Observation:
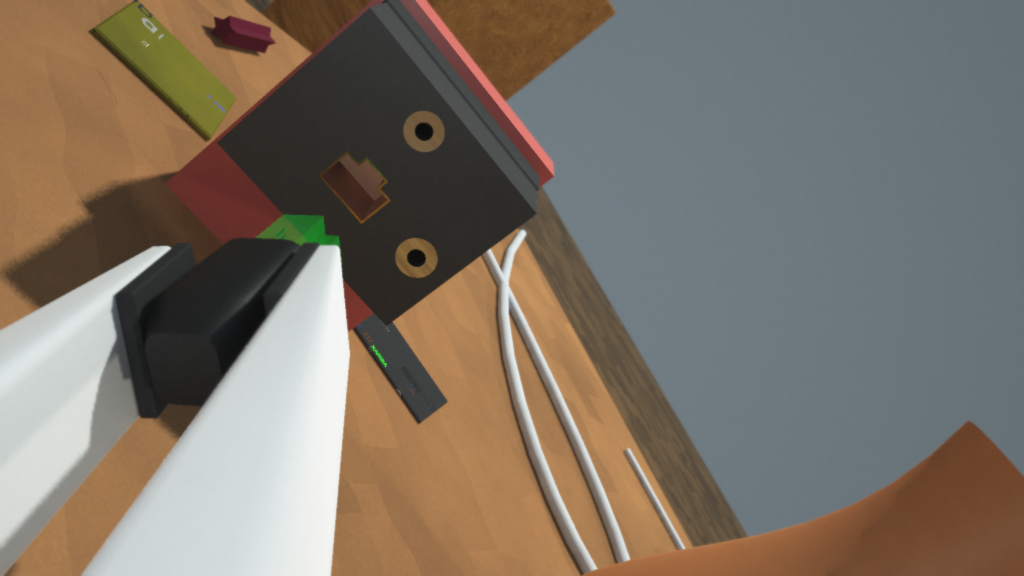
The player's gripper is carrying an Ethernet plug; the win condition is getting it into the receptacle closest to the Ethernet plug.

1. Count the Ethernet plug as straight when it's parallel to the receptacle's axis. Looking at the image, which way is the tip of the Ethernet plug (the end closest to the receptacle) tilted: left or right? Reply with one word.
right
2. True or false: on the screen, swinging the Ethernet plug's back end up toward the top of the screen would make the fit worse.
False
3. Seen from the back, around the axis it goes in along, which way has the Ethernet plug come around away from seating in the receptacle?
Clockwise
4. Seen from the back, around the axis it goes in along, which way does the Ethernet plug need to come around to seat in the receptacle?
Counterclockwise
